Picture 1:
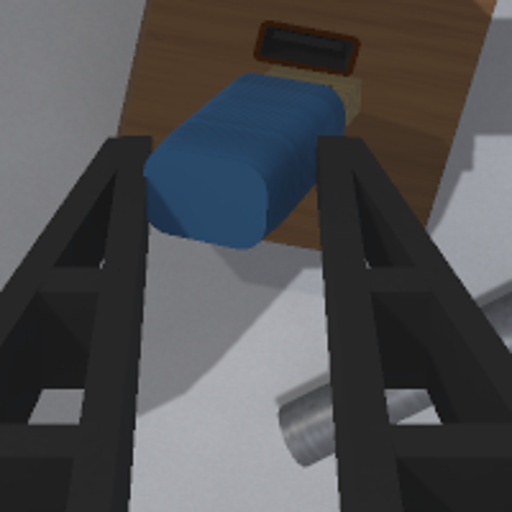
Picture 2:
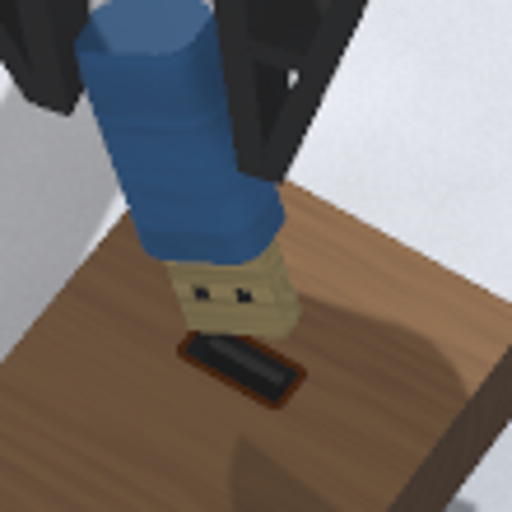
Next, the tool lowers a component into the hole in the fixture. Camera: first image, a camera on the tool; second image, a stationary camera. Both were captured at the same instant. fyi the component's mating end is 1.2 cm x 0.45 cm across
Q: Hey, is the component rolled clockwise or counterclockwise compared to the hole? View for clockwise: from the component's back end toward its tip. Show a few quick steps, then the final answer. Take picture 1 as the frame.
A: Across its tip, its midline runs from (273, 80) to (361, 95)
Matched to the hole, that would run from (275, 71) to (359, 104)
So it's rolled about 12° counterclockwise
=> counterclockwise
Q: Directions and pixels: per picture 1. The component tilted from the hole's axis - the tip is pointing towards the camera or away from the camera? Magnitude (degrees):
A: away, 17°
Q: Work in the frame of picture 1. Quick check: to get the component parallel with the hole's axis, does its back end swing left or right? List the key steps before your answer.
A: Tip at (317, 88)
30 mm back along its center line: (235, 168)
If it were straight, that would be at (331, 237)
The difference has a component of 89.6 px left
At about 8.98 px/mm, that's 89.6 / 8.98 = 10.0 mm
Its back end leans asin(10.0 / 30) = 19° that way, so its tip points right
=> right
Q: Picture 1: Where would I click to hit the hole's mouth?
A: (306, 48)
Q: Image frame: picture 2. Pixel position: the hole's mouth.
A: (241, 362)
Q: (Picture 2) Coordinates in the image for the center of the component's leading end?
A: (246, 322)
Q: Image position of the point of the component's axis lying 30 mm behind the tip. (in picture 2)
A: (167, 98)
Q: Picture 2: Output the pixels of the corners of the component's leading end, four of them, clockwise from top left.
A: (206, 305), (303, 312), (286, 339), (188, 332)
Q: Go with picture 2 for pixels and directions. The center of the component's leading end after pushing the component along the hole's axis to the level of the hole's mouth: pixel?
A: (248, 366)
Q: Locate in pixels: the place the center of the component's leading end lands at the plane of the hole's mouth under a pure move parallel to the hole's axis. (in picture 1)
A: (313, 50)
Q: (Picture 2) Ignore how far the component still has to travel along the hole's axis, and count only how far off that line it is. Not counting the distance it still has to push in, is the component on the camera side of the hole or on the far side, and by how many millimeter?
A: On the camera side, 0.6 mm.
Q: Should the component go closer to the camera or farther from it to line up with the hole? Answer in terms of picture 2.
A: Farther
